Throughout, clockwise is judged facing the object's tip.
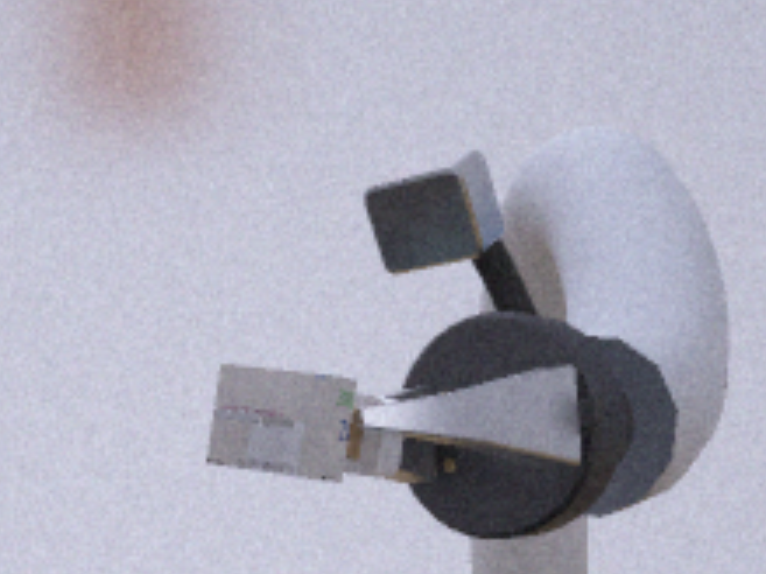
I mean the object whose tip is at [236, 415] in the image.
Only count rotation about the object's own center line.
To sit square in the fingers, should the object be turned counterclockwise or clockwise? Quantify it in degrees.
counterclockwise, 12.6°
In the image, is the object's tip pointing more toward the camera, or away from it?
toward
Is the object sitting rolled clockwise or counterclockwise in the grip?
clockwise
